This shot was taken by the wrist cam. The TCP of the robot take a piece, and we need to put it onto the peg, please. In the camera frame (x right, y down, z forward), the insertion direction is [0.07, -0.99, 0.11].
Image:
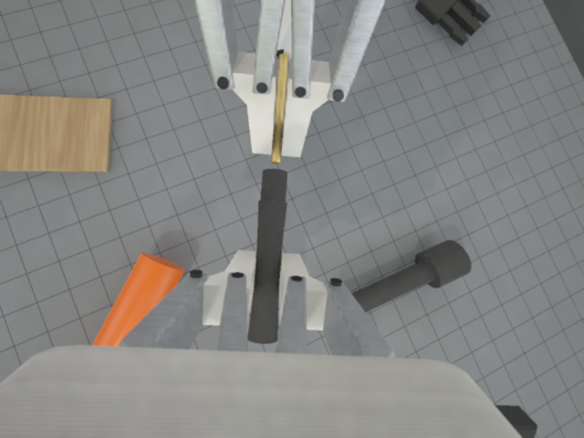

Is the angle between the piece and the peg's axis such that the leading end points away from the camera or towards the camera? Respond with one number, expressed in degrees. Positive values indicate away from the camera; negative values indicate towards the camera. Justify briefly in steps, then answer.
If it were straight, the piece would be seen about 76° from end-on
It's seen about 77° from end-on
Its back end leans 77 - 76 = 1° away from the camera, so its leading end points towards the camera
So: -1
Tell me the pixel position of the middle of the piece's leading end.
(275, 171)
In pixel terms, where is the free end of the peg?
(275, 163)
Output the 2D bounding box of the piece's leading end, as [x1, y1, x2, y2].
[262, 168, 287, 174]
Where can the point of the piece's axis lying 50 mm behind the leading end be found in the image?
(267, 273)
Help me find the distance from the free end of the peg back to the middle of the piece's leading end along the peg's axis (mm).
4.8 mm
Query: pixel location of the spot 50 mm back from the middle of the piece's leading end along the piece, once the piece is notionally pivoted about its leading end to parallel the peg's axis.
(267, 273)
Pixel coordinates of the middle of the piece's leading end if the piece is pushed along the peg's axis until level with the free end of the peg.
(275, 162)
